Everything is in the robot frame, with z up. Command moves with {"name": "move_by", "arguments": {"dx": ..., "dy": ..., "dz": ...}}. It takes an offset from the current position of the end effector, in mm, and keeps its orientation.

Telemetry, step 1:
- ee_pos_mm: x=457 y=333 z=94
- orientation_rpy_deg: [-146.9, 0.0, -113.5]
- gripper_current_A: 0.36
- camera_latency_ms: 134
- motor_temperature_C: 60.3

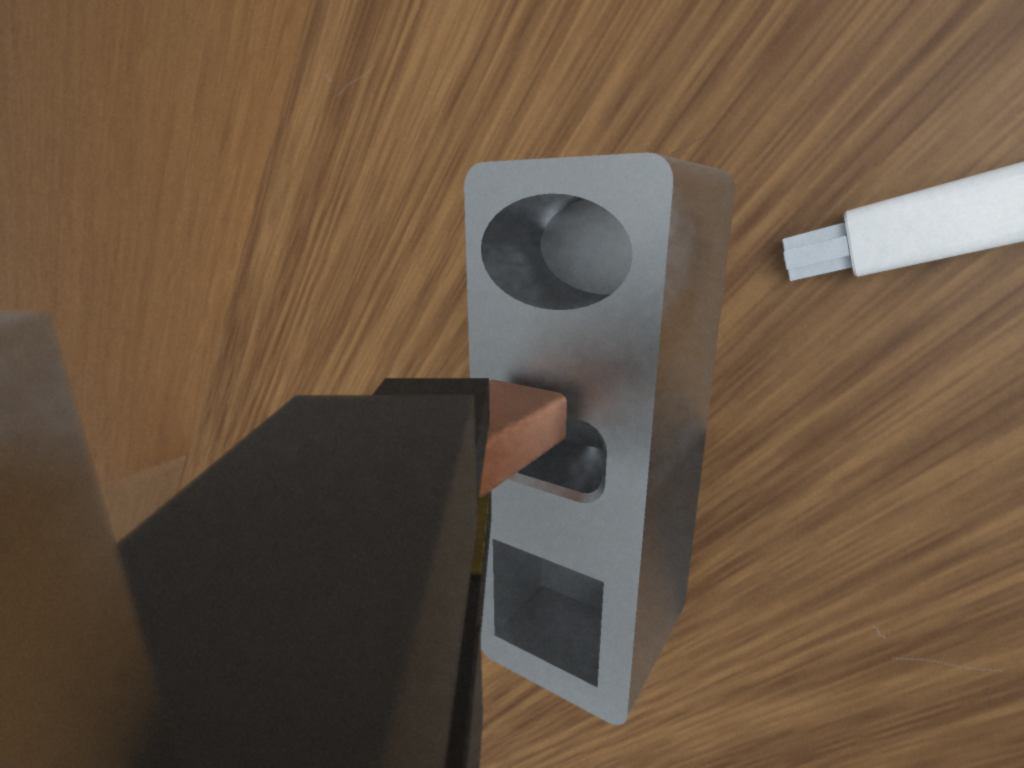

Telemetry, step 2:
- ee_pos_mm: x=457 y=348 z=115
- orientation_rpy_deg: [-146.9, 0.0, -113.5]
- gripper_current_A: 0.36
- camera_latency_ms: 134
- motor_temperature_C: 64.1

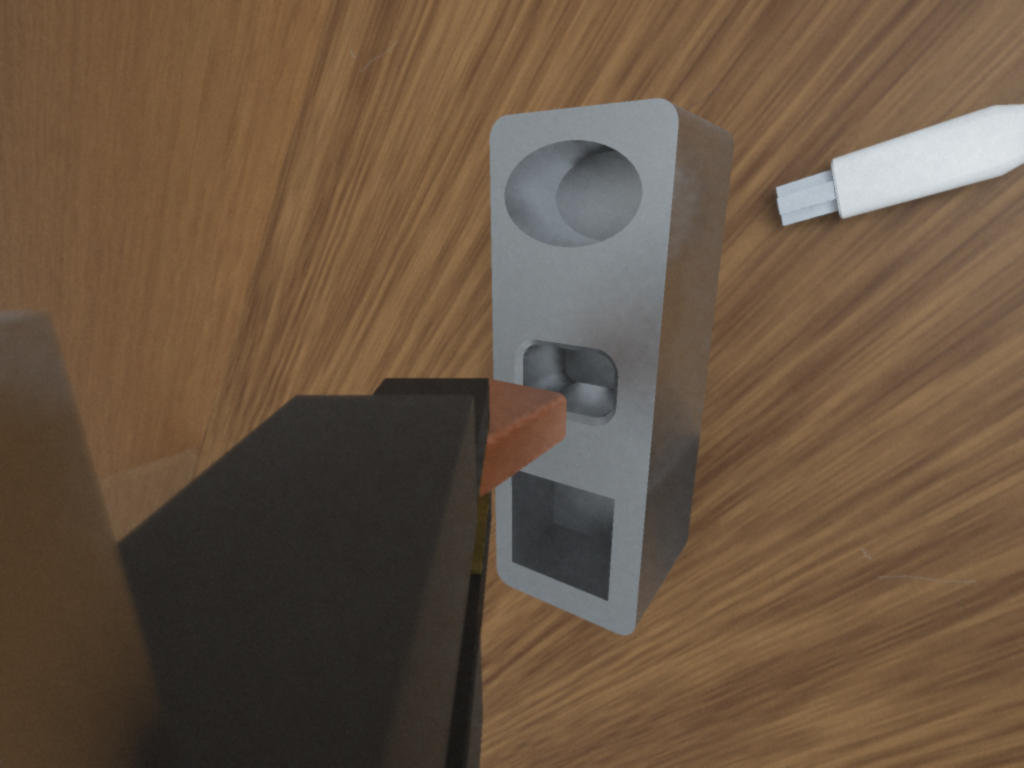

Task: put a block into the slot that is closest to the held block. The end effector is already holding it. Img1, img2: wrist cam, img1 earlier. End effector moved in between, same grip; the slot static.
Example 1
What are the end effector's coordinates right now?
x=457 y=348 z=115
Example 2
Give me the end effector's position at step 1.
x=457 y=333 z=94
